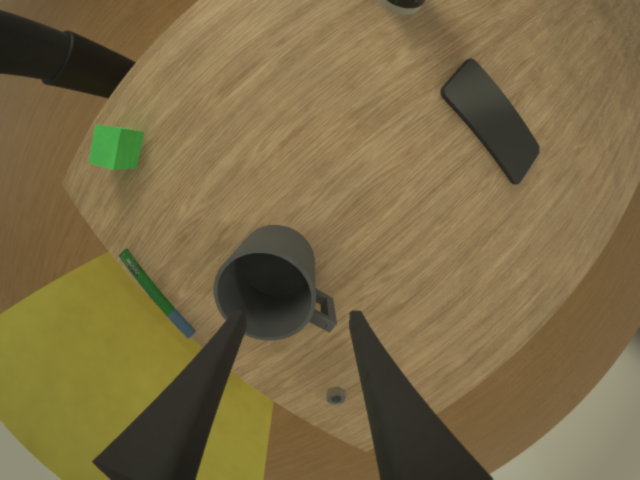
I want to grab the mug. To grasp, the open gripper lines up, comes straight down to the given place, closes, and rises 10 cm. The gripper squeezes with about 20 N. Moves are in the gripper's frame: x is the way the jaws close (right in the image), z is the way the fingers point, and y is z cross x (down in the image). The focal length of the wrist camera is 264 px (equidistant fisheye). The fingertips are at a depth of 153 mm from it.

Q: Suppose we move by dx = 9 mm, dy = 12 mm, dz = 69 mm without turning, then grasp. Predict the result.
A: It's held firmly, and lifts cleanly.

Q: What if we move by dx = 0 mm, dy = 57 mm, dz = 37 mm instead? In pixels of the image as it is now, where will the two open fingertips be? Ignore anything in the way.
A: (264, 351) and (340, 352)

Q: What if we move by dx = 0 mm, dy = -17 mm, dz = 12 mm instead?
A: (247, 285) and (348, 285)
